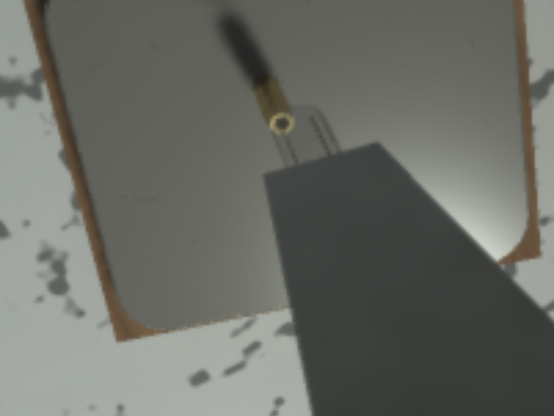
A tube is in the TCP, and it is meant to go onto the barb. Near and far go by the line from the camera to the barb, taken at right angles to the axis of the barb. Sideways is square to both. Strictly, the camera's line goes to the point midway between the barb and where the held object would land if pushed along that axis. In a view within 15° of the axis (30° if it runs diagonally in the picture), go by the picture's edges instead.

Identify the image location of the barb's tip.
[281, 123]

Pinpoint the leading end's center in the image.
[299, 128]

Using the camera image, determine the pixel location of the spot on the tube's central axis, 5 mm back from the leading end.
[306, 143]

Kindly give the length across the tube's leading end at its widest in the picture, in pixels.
56

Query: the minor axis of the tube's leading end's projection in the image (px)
48

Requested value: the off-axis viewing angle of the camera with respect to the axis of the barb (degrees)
27.9

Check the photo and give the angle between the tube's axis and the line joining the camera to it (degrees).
28.5

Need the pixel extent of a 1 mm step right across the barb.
6.7

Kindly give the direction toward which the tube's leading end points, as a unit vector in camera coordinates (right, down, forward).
[0.00, -0.44, 0.90]

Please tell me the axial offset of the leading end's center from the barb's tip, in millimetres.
6.8

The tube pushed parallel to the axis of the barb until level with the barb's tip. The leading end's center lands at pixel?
[290, 108]

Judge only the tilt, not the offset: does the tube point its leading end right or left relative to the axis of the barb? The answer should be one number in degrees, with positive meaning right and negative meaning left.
0.1

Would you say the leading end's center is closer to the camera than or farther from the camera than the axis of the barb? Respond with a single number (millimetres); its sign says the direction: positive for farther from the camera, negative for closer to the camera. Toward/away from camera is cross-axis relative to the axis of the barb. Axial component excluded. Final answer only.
-1.8

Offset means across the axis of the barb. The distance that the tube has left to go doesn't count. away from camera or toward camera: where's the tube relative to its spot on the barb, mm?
toward camera, 1.8 mm

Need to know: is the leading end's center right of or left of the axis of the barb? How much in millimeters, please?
2.1 mm right

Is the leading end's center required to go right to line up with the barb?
no
